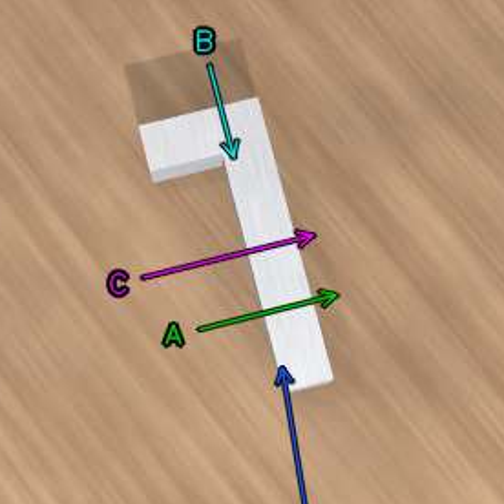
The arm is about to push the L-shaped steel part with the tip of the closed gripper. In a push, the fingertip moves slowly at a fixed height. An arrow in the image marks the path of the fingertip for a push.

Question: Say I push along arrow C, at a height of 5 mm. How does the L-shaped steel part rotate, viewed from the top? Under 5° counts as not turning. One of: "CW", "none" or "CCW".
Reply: CCW
